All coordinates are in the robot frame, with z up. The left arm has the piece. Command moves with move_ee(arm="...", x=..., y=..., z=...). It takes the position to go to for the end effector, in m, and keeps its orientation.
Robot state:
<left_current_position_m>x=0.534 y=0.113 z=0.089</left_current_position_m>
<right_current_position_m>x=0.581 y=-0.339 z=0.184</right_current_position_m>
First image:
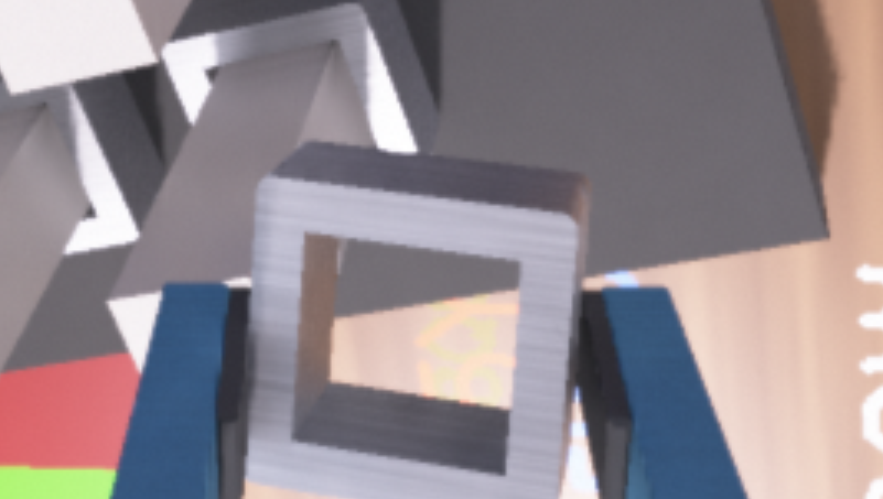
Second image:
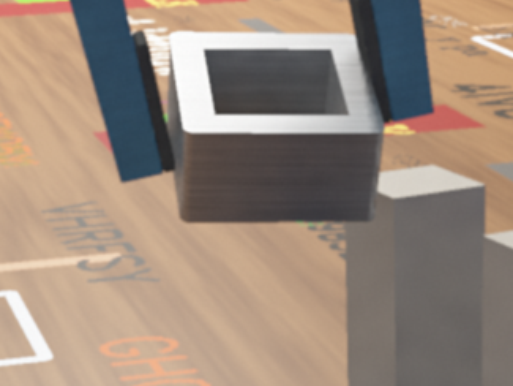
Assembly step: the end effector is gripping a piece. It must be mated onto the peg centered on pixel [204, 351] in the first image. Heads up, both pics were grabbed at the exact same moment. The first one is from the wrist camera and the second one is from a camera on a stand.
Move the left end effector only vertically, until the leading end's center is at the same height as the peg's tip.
move_ee(arm="left", x=0.534, y=0.113, z=0.082)
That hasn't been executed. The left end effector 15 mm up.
move_ee(arm="left", x=0.534, y=0.113, z=0.104)
